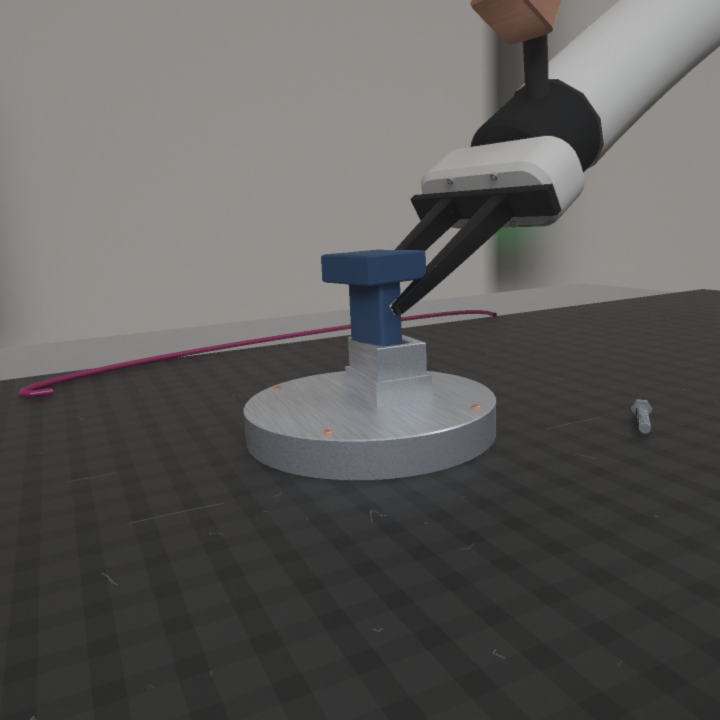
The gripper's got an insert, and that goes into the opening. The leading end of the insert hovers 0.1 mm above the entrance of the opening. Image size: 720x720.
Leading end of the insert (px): (376, 340)
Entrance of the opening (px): (385, 339)
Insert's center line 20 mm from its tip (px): (374, 304)
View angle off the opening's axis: 79 degrees
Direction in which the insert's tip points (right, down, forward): [0.05, 0.98, 0.22]
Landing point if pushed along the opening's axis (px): (376, 341)

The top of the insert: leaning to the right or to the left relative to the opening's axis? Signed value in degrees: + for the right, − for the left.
0

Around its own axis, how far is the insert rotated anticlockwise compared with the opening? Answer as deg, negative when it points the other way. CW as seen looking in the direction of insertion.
17

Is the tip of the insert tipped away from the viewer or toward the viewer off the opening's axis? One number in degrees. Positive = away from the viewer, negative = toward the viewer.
0

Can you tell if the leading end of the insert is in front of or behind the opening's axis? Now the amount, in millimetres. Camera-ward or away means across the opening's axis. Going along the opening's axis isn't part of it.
Can't tell exactly from this view: somewhere between 12.0 mm in front and 0.0 mm. A closer look or another angle would help.
